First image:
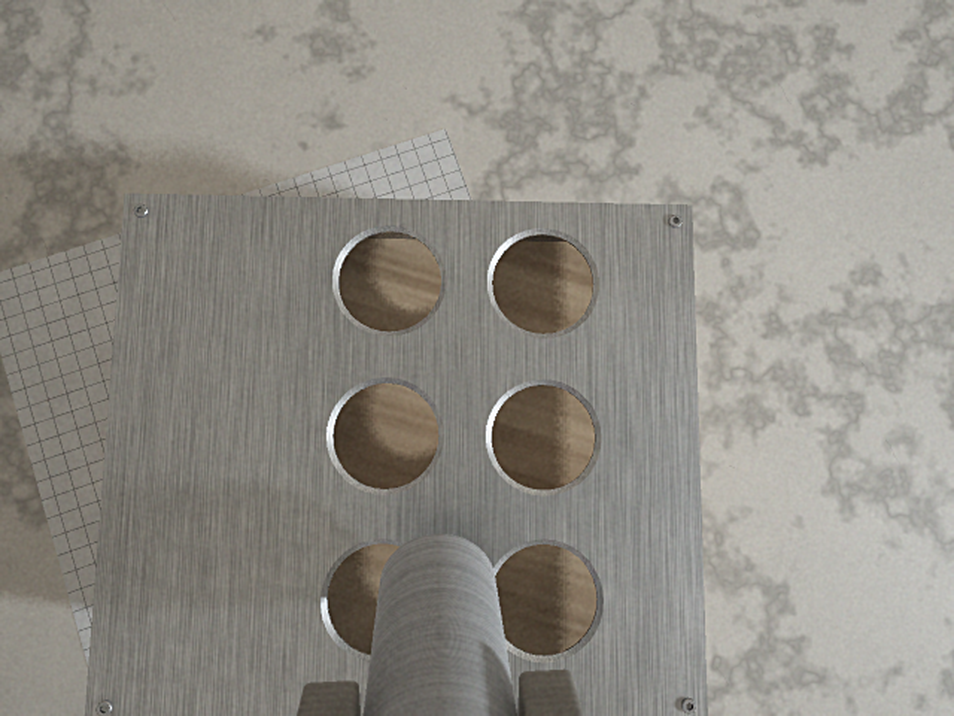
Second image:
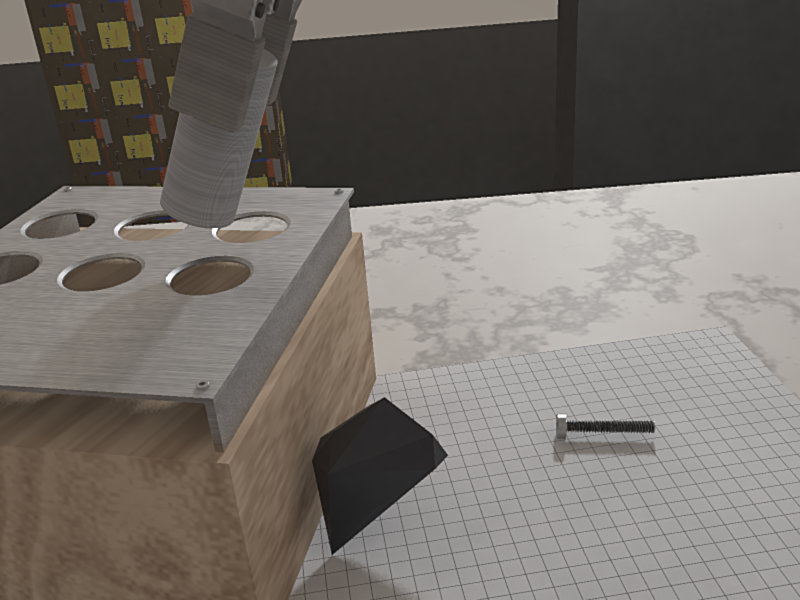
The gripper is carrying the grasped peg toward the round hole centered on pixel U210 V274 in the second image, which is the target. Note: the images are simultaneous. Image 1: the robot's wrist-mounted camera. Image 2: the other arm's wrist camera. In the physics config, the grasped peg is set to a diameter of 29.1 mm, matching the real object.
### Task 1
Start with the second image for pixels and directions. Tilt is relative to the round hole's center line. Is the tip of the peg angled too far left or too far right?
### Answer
Too far left
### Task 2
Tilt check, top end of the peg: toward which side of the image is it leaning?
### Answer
Right
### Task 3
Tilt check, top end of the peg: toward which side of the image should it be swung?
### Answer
Left
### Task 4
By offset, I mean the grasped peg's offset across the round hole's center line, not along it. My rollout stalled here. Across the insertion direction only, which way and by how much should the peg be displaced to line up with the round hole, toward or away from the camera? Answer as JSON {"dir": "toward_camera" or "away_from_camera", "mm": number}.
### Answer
{"dir": "toward_camera", "mm": 18.4}
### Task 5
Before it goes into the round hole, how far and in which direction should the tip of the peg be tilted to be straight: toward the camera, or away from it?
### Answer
8° toward the camera
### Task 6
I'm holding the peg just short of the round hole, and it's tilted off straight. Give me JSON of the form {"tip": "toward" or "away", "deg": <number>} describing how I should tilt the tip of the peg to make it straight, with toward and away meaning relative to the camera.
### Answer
{"tip": "toward", "deg": 8}
